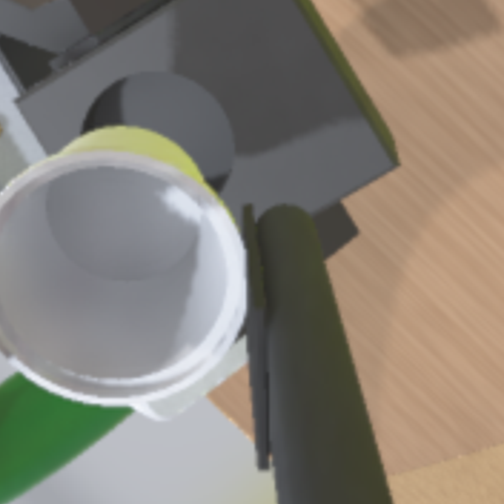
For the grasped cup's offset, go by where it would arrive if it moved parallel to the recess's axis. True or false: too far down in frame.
True

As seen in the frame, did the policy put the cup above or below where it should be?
Below

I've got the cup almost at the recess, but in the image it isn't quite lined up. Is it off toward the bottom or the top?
bottom

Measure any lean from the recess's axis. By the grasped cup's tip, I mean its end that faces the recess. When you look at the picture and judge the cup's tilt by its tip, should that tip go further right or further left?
The tip should go further right.

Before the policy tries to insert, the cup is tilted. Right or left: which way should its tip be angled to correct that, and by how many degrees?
Right, 7 degrees

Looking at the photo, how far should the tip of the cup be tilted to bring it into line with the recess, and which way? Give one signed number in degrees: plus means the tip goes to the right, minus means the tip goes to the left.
7°

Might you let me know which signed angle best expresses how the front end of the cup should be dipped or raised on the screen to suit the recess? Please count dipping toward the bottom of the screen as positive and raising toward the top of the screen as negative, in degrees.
+3°

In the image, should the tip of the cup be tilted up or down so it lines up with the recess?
down
